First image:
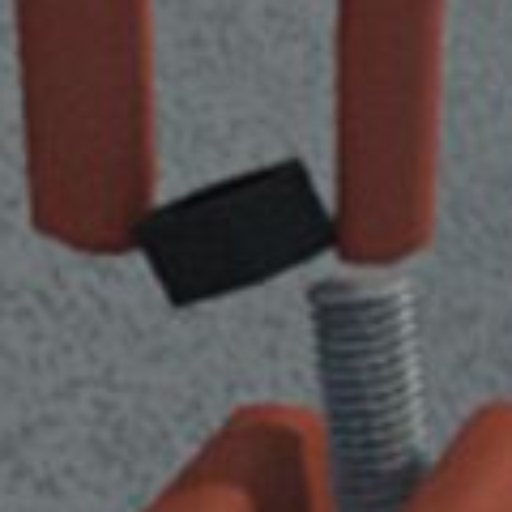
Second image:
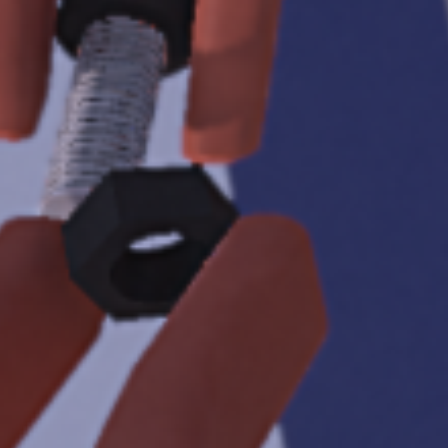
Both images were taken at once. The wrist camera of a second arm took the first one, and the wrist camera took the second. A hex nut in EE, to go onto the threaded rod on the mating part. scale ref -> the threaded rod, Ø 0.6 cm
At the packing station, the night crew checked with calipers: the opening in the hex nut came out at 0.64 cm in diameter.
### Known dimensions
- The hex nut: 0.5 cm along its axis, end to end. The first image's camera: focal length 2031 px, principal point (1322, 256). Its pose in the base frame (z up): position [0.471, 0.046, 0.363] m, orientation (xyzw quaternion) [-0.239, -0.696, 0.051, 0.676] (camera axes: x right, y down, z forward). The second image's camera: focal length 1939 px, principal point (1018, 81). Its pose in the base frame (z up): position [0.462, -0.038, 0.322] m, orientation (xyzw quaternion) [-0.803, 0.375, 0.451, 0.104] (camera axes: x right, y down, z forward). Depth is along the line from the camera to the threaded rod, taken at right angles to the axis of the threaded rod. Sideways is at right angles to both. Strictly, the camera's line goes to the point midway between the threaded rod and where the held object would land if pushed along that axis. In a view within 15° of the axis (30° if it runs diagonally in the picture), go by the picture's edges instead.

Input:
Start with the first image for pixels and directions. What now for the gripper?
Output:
Tilt the hex nut's back end 17 degrees to the right, pivoting on its leading end. Move the hex nut 5.3 mm to the right and 0.8 mm further from the camera. Then guide it straight on.
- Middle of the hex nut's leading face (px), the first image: (257, 270)
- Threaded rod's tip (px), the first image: (357, 282)
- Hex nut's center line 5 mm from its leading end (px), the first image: (219, 193)
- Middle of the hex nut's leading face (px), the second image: (151, 214)
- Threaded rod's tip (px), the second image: (84, 218)
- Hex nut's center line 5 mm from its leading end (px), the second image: (162, 268)
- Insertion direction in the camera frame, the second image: [-0.14, -0.73, 0.66]
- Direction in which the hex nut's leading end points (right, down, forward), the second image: [-0.43, -0.67, 0.61]
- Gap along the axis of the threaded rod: 1.6 mm
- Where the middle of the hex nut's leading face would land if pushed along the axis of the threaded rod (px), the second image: (154, 196)
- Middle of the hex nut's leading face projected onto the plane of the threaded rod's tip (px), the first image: (261, 296)

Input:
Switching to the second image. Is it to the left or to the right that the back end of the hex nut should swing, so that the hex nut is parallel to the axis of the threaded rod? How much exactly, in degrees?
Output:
Left, 15 degrees

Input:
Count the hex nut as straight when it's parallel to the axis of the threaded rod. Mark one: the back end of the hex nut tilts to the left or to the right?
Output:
right

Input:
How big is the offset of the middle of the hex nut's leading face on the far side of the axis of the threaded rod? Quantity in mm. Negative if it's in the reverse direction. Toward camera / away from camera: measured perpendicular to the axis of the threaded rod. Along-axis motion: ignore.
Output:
-3.5

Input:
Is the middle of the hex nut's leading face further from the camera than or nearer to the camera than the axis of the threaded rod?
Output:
Nearer
